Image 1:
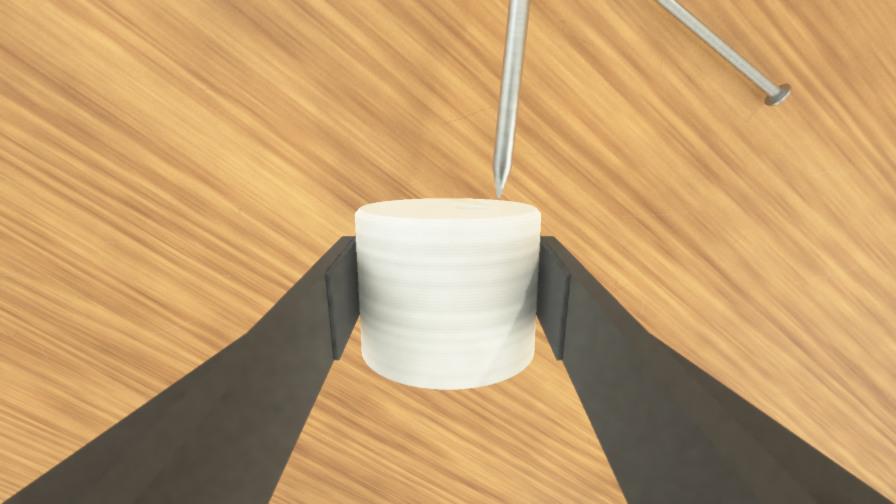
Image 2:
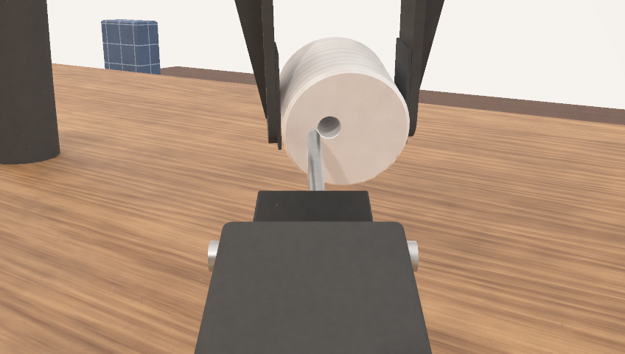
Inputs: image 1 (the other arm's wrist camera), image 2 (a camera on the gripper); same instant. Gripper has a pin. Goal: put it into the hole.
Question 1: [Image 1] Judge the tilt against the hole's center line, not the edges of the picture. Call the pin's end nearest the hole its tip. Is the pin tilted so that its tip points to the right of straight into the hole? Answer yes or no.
no
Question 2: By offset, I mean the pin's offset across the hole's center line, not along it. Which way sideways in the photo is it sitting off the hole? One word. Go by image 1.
right
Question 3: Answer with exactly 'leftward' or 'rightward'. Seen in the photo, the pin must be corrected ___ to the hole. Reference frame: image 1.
leftward
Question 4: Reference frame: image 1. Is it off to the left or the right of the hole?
right
